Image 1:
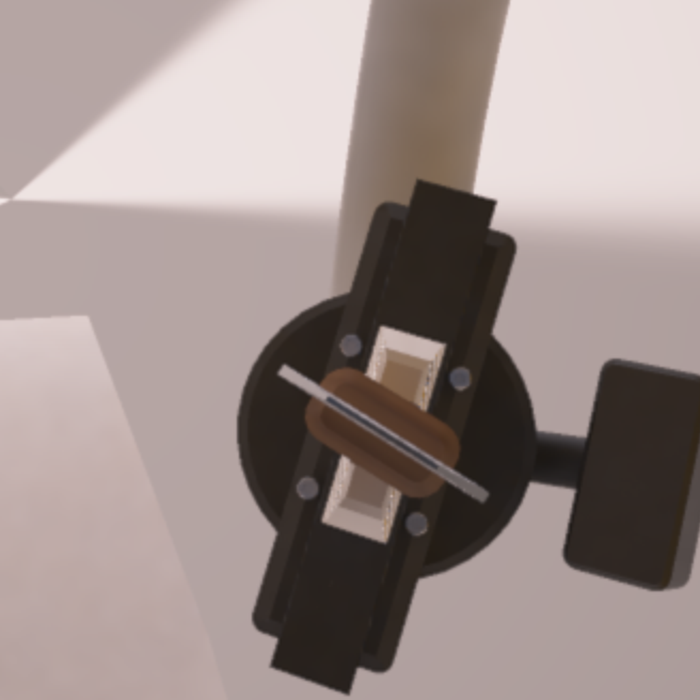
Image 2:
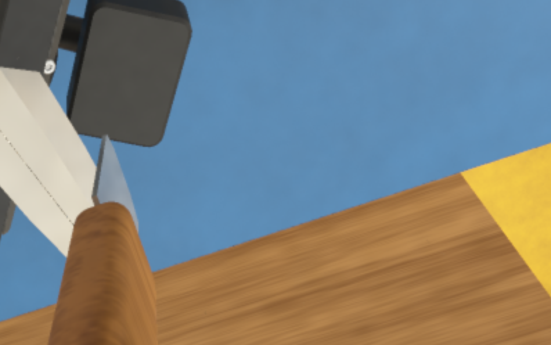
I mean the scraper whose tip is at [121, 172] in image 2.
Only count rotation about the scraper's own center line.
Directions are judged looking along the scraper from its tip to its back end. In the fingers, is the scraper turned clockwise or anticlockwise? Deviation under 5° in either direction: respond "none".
Clockwise
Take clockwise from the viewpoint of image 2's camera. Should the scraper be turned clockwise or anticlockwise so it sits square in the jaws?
Clockwise
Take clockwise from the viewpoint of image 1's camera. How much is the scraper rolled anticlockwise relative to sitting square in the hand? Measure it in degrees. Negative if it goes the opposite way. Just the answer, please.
-15
